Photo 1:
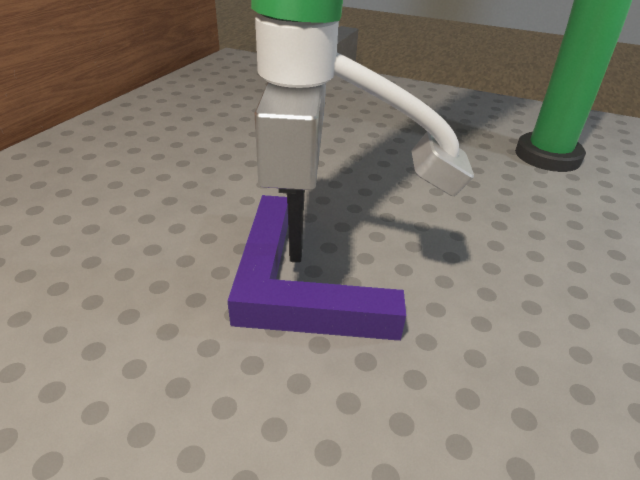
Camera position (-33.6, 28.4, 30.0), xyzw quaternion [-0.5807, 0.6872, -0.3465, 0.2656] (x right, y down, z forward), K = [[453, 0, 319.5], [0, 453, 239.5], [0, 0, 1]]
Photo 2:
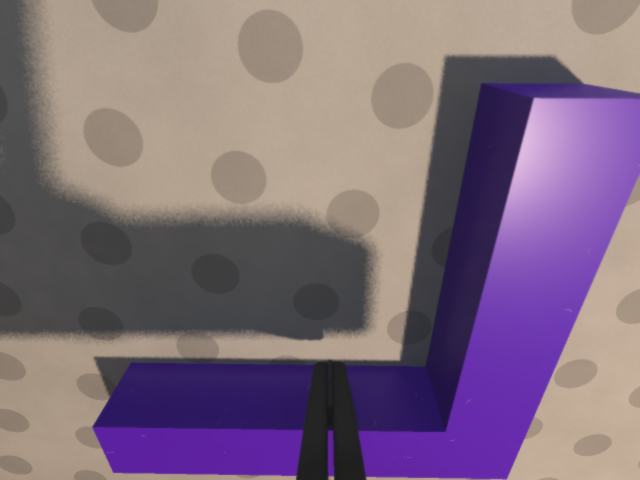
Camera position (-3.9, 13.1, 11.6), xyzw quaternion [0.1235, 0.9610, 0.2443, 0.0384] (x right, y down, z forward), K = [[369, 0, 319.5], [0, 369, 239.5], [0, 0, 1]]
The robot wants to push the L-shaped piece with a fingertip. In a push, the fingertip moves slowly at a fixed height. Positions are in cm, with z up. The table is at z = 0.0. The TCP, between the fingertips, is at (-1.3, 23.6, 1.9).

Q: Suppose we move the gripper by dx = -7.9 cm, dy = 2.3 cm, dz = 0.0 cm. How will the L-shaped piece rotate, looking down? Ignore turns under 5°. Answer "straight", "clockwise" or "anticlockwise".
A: straight
